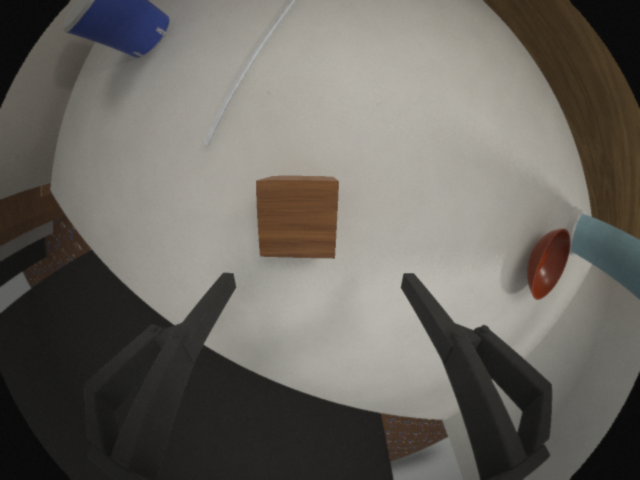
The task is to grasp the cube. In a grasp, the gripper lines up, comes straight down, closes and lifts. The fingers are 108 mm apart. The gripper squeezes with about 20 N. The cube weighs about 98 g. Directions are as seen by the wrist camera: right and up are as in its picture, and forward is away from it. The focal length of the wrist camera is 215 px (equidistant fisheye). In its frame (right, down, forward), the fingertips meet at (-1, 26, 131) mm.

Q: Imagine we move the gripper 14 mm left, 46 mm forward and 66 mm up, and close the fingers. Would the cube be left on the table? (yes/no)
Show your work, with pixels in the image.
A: Open fingertips: (241, 194) and (366, 193)
Their height above the table: 15 mm
Way in: clear.
The fingers overlap it by 40 mm from their tips.
Width at the pads: 54 mm
Once gripped, the pads press on it head-on.
Weight: about 98 g
Center of mass: (299, 211), 14 mm horizontally from the middle of where it's gripped
The pads can hold that.
Answer: no
